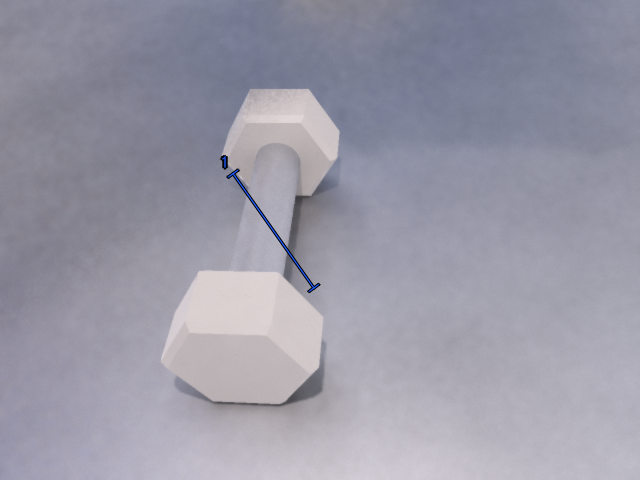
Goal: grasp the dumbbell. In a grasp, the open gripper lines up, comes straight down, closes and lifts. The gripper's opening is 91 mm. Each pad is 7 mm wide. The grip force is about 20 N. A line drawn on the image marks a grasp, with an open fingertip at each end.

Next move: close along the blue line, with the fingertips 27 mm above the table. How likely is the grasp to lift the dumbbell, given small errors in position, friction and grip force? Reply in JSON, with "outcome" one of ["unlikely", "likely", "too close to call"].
{"outcome": "unlikely"}
